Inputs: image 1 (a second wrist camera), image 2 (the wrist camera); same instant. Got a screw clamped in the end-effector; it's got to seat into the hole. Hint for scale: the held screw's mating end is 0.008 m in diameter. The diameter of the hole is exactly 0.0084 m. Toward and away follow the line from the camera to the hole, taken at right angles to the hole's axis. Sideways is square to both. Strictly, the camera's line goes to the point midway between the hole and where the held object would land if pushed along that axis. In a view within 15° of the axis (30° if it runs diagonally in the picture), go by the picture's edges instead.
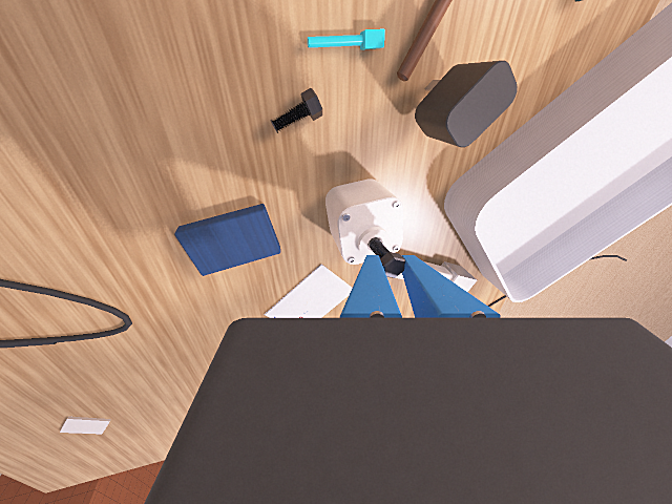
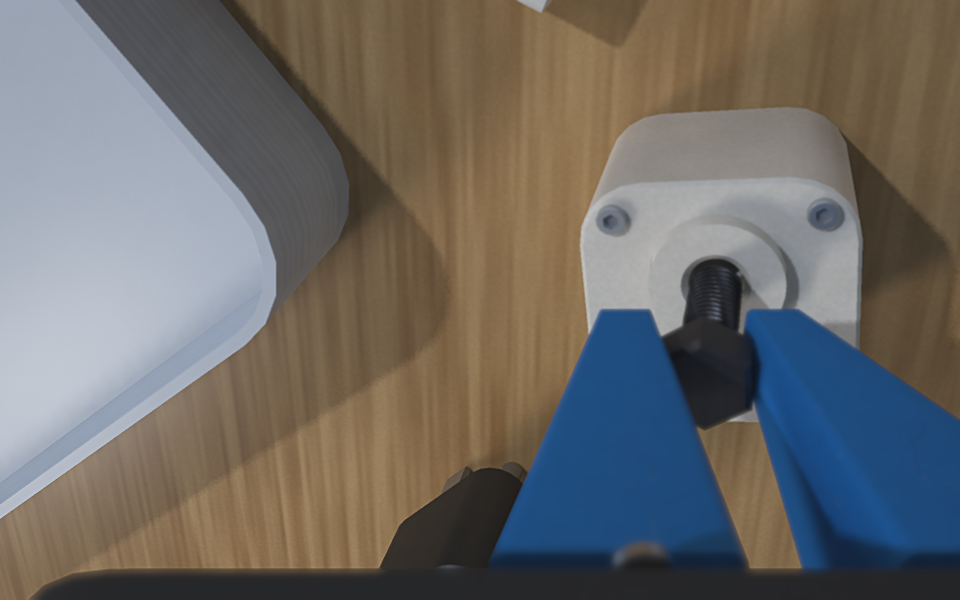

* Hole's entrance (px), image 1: [375, 244]
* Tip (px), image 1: [375, 244]
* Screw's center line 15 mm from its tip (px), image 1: [385, 256]
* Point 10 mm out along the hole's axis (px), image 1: [381, 252]
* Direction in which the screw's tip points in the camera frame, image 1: [-0.26, -0.50, 0.83]
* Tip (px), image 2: [715, 286]
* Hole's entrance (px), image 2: [715, 286]
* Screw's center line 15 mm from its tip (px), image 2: [708, 338]
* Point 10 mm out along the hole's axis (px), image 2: [712, 317]
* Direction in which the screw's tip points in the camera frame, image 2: [0.26, -0.49, 0.83]
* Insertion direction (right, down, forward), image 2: [0.25, -0.45, 0.86]
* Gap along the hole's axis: 0 mm
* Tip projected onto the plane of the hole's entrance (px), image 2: [715, 285]
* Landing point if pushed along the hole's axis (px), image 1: [375, 244]
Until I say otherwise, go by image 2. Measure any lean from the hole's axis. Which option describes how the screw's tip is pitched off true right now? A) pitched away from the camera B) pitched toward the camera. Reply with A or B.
B
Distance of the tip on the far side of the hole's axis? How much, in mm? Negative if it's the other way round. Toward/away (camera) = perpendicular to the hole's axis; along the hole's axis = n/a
0
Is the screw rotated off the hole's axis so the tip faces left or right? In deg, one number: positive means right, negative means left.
1
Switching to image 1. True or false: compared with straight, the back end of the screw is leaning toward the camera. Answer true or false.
true
